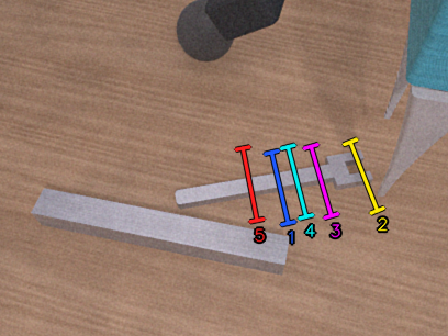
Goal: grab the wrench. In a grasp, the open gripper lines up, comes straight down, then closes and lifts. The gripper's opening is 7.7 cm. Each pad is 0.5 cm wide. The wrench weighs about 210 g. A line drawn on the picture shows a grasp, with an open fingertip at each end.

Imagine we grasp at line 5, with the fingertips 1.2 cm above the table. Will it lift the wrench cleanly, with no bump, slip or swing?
No.
